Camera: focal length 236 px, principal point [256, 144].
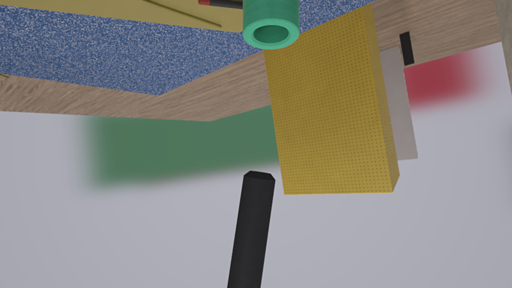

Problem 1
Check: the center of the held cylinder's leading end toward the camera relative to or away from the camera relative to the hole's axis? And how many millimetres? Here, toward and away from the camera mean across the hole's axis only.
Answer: toward, 4.4 mm
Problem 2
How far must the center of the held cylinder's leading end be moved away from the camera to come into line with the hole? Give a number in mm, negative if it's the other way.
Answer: +4.4
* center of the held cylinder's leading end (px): [260, 172]
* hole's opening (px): [270, 36]
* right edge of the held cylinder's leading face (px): [270, 173]
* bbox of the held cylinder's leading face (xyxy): [249, 170, 270, 173]
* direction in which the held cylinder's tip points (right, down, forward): [0.14, -0.99, 0.06]
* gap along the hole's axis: 54.6 mm
